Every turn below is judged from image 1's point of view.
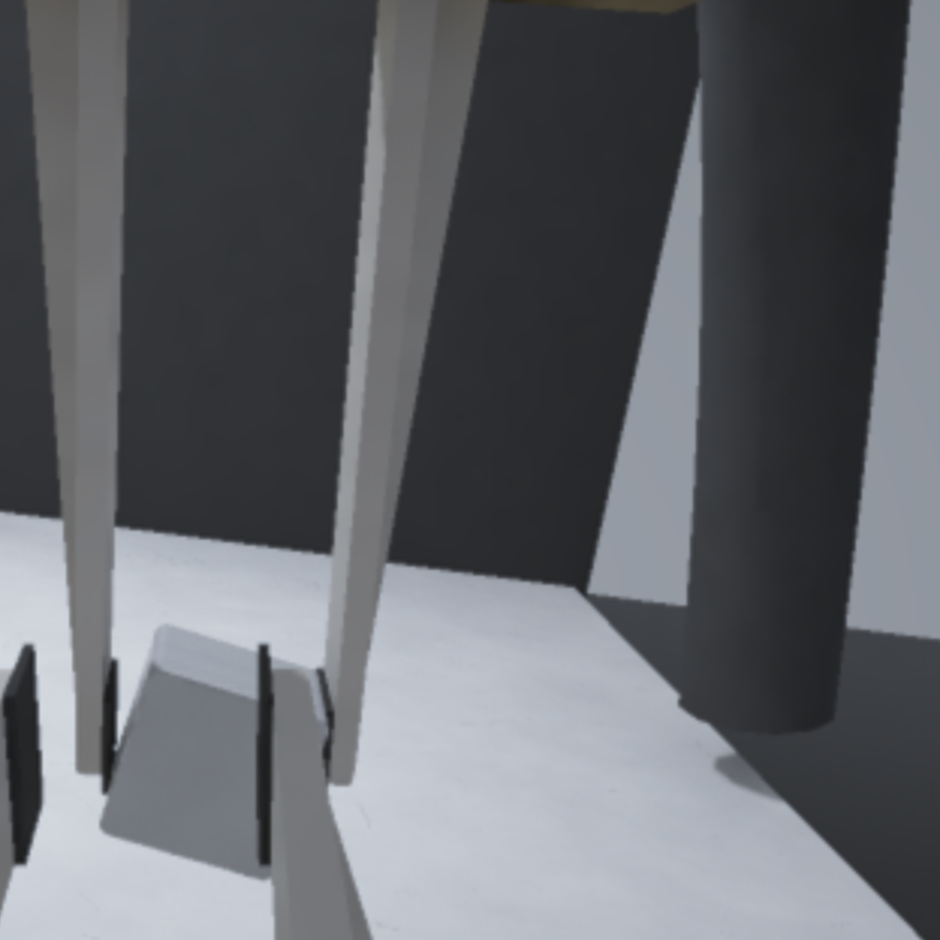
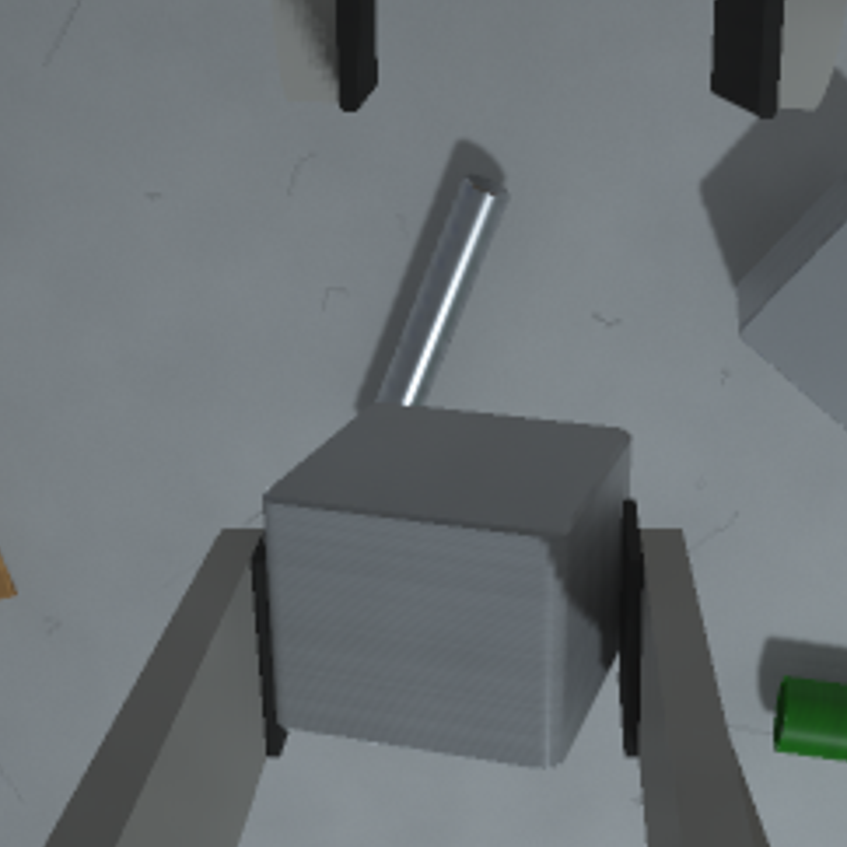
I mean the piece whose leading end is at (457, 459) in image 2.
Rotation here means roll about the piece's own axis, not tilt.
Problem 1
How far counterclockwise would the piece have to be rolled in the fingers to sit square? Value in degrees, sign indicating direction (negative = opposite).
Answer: 15
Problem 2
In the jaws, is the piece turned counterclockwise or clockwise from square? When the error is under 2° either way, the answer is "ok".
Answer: Clockwise
